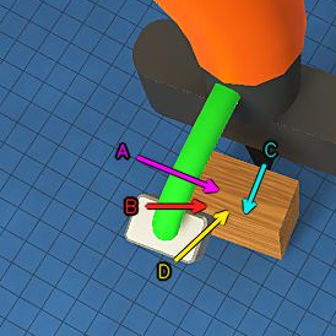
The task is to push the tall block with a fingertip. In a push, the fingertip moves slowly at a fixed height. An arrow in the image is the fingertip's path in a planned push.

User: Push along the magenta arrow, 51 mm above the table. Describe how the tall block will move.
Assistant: It slides along with almost no turn.
